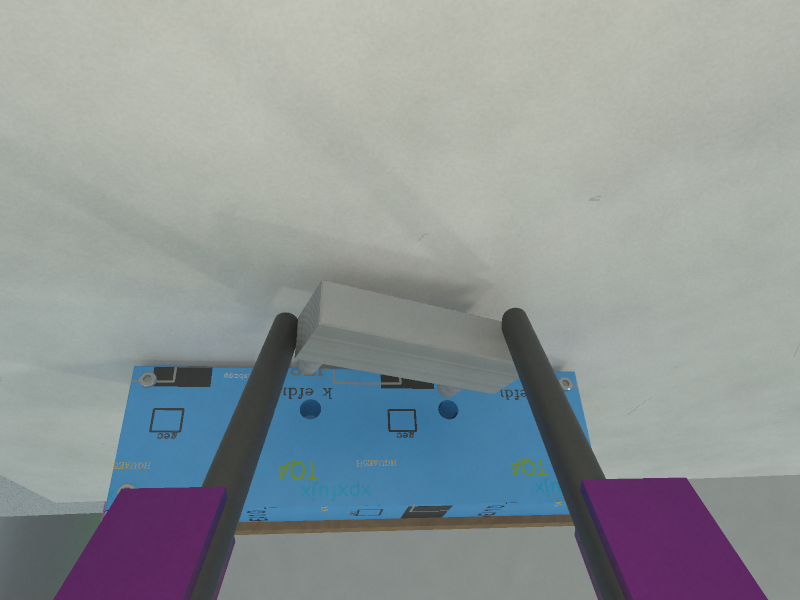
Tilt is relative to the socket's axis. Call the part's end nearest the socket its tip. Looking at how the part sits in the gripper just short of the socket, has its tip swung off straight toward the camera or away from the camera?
Its tip has swung 5° toward the camera.

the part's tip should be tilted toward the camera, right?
no

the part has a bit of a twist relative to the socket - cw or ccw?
cw

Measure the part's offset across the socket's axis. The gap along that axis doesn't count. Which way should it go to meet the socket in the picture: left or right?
Right

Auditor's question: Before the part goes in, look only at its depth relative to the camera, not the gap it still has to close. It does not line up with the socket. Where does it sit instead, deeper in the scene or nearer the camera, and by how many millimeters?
Deeper in the scene, 2.3 mm

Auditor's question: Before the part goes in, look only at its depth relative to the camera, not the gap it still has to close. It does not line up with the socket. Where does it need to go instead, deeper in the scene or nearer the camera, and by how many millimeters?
Nearer the camera, 2.3 mm

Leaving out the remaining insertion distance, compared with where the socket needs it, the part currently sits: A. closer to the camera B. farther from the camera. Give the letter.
B

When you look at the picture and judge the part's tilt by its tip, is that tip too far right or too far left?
The tip is too far left.

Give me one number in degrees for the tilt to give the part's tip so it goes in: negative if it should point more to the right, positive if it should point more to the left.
-16°
